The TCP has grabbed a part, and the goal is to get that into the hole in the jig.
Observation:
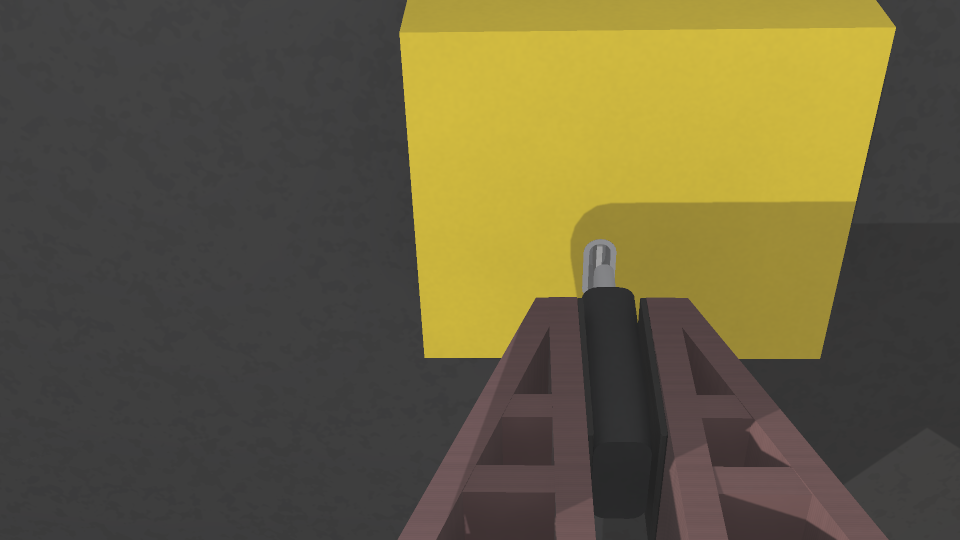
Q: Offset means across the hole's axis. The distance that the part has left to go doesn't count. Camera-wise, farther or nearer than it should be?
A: Nearer
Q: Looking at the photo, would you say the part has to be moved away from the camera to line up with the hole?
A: Yes
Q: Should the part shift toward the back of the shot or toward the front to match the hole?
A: Toward the back
